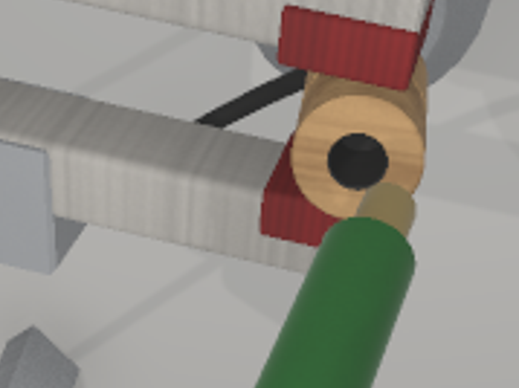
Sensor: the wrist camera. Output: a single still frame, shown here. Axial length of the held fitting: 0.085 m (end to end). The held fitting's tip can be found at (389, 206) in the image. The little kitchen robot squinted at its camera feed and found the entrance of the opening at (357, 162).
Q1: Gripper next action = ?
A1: Swing the held fitting's tail end 11 degrees to the right and 6 degrees nearer to the camera, pivoting on its tip. Move the held fitting 5.3 mm to the left and 3.2 mm further from the camera. Then push it straight in.

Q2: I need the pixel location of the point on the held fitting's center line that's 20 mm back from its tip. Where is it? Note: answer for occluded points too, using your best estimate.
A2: (351, 298)

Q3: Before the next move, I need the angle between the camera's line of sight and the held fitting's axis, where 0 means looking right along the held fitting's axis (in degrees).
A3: 38

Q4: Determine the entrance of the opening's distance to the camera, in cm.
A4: 17.8 cm

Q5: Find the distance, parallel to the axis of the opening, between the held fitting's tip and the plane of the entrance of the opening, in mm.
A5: 17.4 mm

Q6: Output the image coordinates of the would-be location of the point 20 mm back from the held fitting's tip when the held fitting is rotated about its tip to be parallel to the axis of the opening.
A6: (383, 288)

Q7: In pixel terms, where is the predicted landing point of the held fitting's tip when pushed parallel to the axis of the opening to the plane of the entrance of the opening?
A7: (394, 145)

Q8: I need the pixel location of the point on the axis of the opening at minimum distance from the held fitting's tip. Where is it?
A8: (350, 223)
